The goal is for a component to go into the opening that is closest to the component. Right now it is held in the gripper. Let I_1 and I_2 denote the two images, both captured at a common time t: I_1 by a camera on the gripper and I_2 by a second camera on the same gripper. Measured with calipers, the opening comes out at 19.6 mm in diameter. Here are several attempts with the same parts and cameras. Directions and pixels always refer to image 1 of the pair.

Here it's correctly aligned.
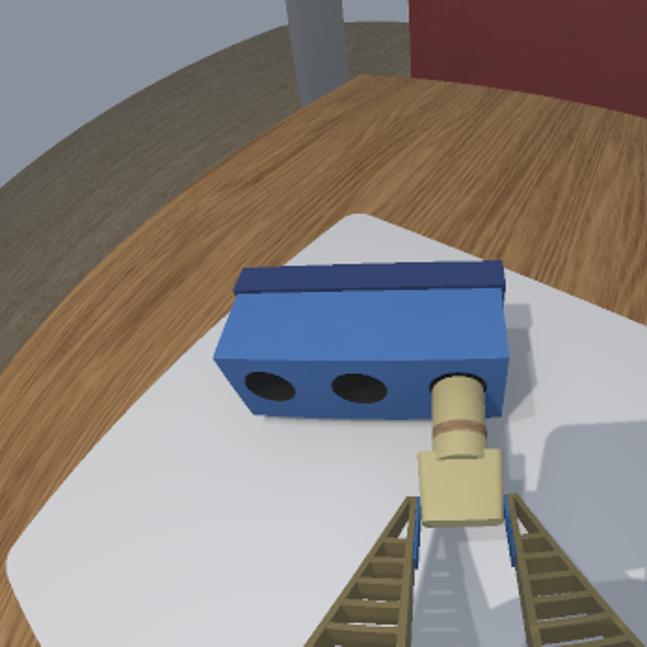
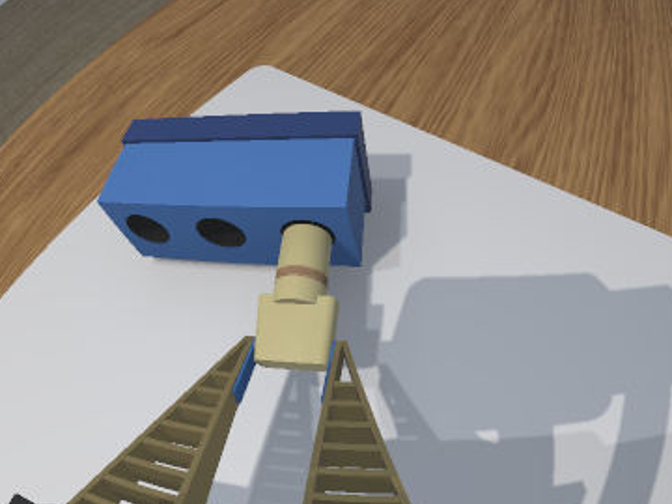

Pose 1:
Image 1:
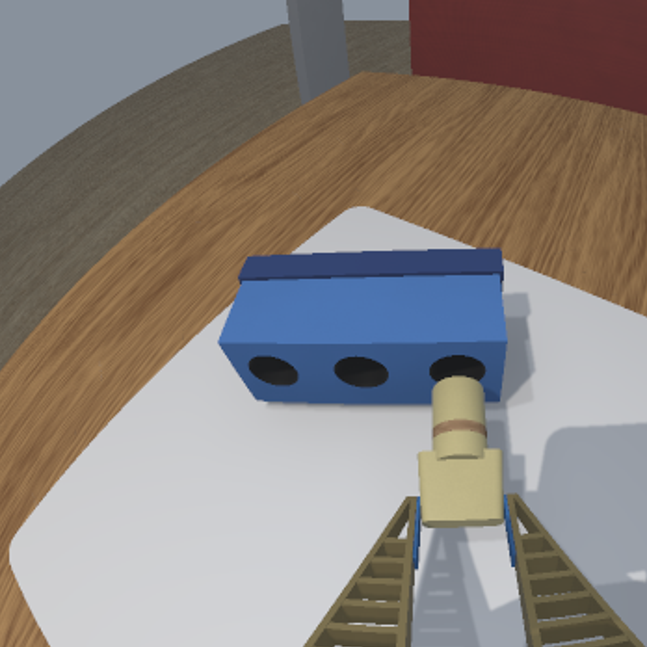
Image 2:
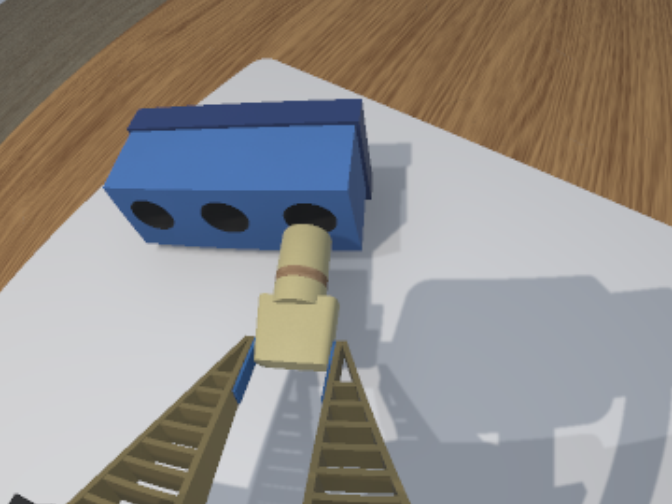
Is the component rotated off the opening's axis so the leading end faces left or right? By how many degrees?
0°
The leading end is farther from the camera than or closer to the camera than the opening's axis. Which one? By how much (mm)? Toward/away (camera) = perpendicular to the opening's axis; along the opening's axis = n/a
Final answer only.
0.3 mm farther
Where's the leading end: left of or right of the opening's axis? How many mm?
0.0 mm
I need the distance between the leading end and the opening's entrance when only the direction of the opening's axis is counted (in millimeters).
7.1

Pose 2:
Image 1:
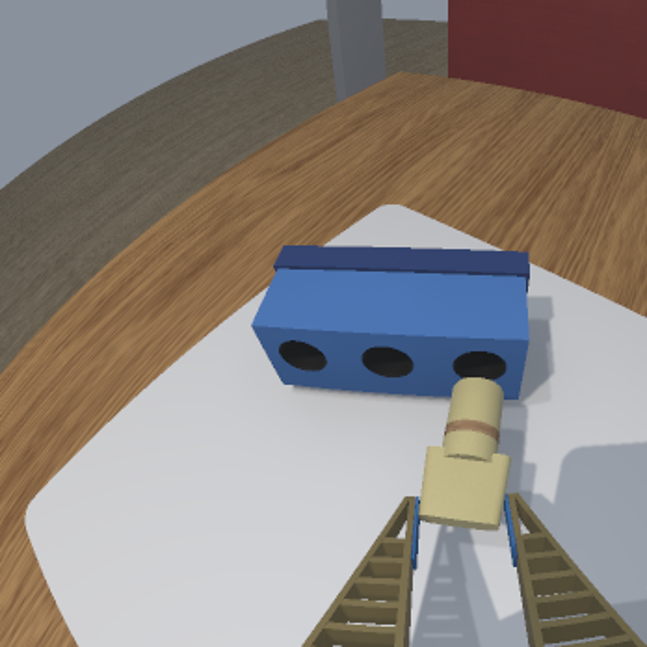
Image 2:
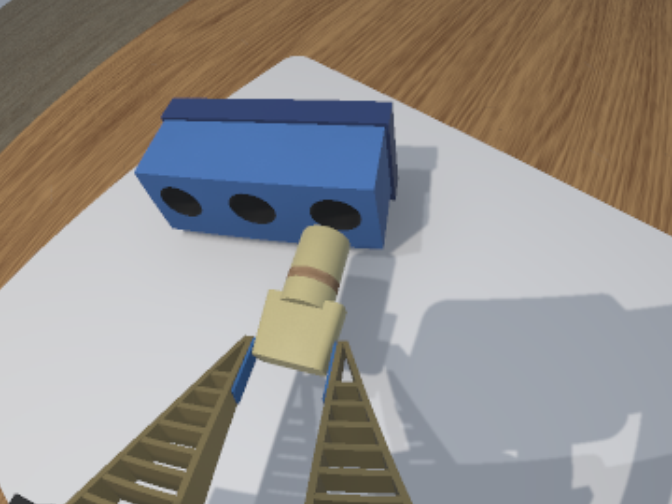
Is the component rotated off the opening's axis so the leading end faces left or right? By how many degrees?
5° right
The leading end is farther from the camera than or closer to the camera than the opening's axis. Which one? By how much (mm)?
4.0 mm closer
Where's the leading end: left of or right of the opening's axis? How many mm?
0.1 mm left
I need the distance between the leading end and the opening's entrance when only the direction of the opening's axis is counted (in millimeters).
12.4

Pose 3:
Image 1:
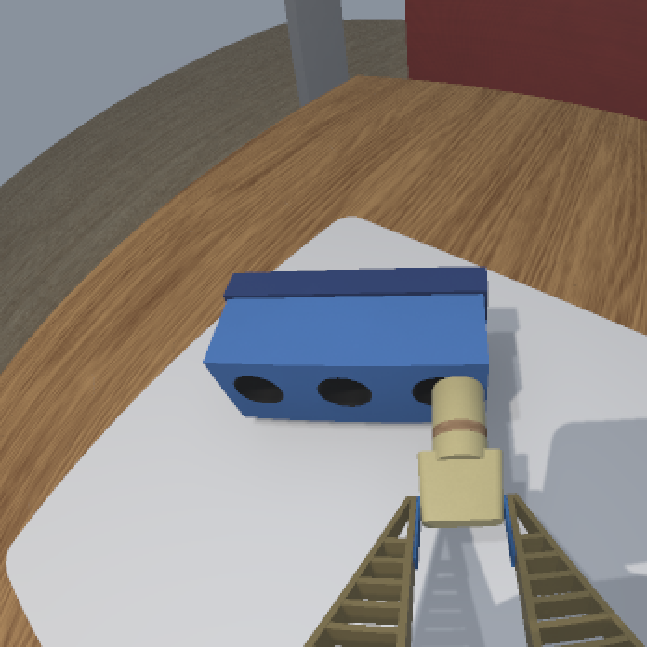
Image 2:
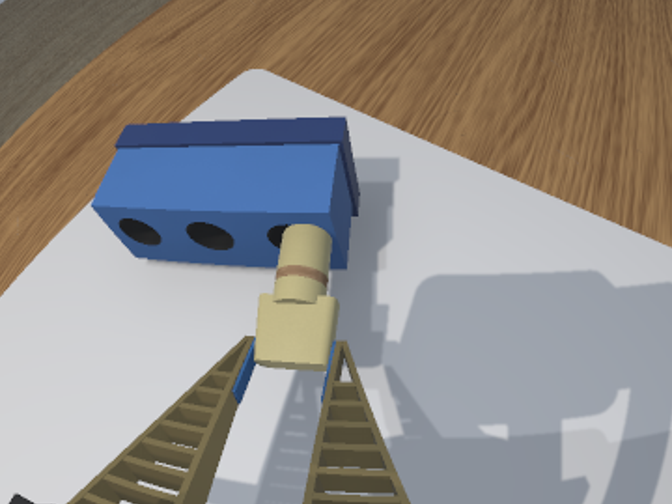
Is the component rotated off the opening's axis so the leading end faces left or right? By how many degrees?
0°
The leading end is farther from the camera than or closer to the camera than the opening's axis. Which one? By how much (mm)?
3.6 mm closer
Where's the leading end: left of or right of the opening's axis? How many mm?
6.1 mm right
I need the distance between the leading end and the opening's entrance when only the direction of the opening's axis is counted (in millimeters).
0.8

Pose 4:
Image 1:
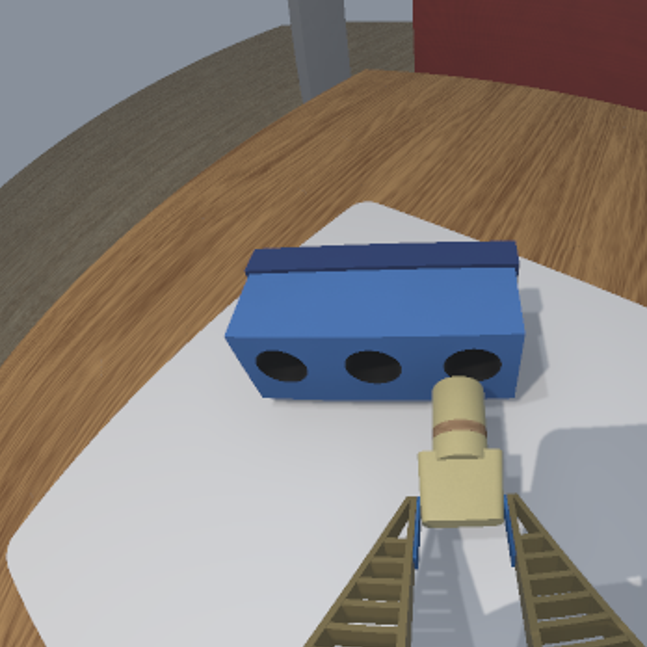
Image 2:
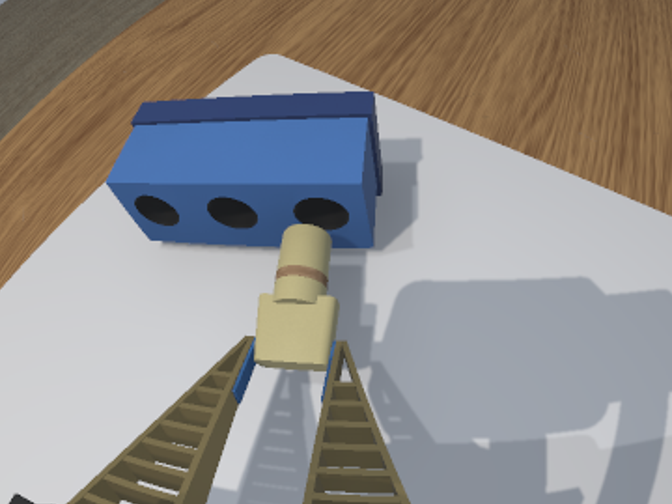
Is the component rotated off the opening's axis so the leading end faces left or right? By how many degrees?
0°
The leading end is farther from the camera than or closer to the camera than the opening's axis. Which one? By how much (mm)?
4.7 mm farther
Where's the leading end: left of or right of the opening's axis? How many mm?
5.2 mm left
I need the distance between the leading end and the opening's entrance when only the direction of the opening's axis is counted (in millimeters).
6.0

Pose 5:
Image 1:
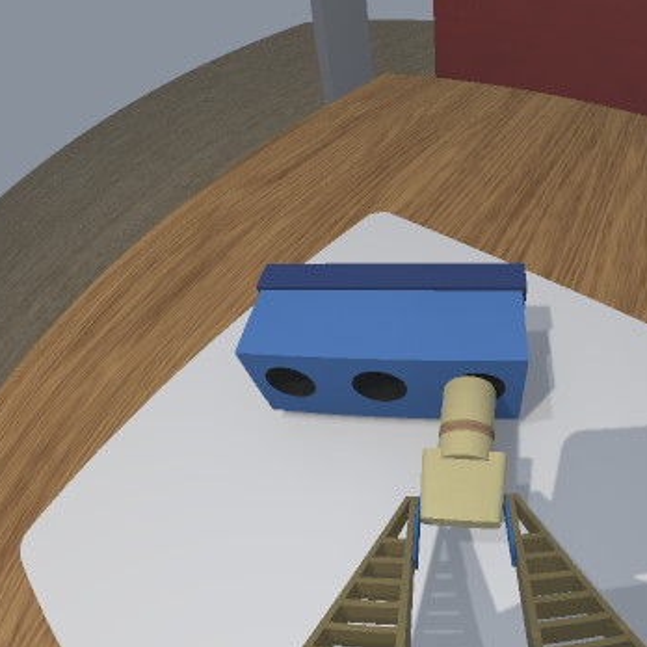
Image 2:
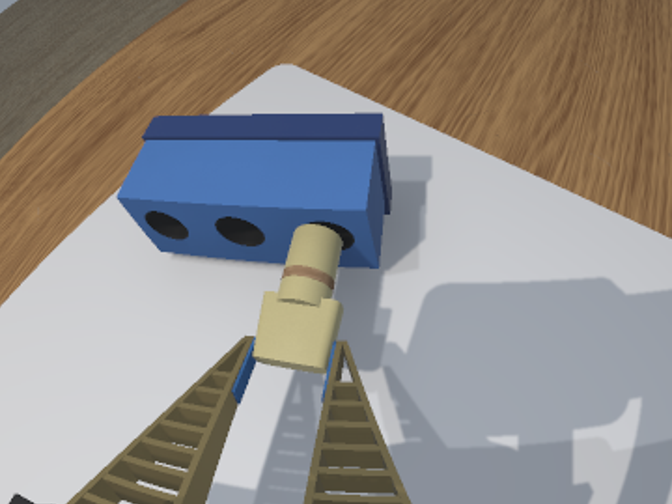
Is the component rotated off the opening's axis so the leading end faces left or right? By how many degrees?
3° right
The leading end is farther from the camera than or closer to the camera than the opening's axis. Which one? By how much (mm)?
1.8 mm closer
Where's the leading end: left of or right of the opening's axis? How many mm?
2.4 mm left
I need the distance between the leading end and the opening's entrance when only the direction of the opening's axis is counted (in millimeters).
1.3
